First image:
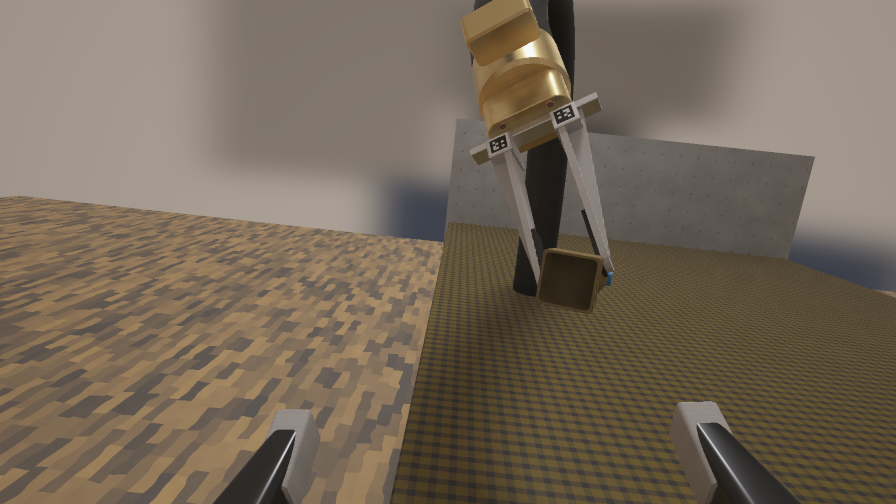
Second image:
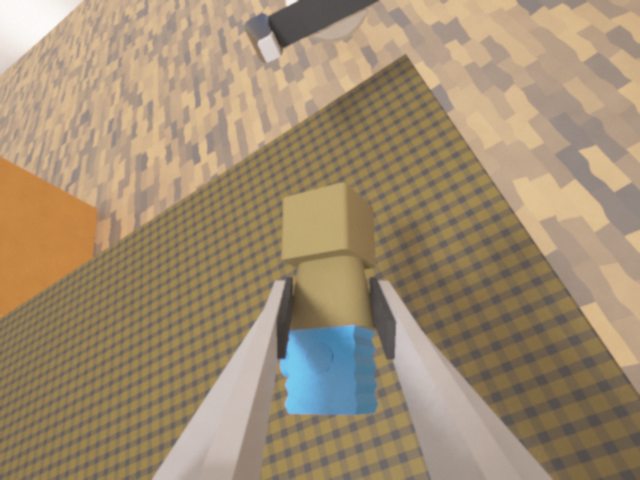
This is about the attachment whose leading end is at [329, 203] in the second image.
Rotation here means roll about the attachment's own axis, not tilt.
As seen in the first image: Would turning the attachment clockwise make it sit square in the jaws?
No

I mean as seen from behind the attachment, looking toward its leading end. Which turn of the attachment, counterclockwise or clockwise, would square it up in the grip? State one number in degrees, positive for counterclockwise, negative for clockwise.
-30

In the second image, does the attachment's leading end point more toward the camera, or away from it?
Away
